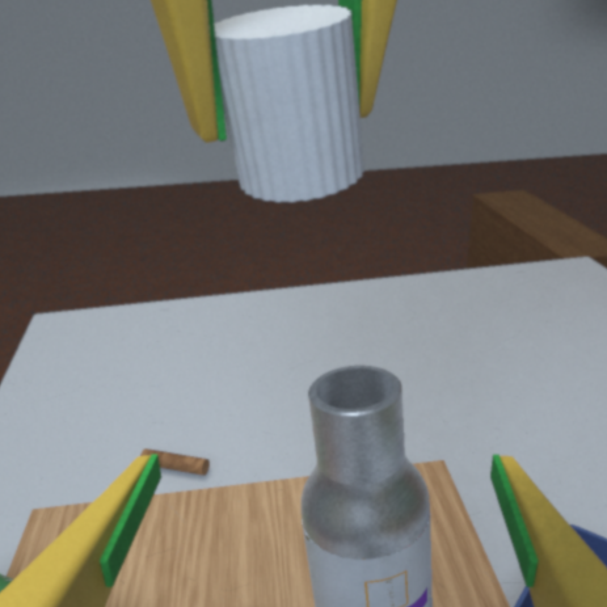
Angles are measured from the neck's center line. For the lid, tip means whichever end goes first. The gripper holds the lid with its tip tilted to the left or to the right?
The tip is tilted to the right.
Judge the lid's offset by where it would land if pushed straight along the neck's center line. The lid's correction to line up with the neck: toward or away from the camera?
Toward
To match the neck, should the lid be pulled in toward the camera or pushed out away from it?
Pulled in
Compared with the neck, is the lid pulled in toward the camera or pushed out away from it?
Pushed out
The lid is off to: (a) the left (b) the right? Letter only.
a
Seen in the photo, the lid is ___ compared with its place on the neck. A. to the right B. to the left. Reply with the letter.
B
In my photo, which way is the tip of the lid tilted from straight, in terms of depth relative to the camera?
Away from the camera
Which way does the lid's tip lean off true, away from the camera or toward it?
Away
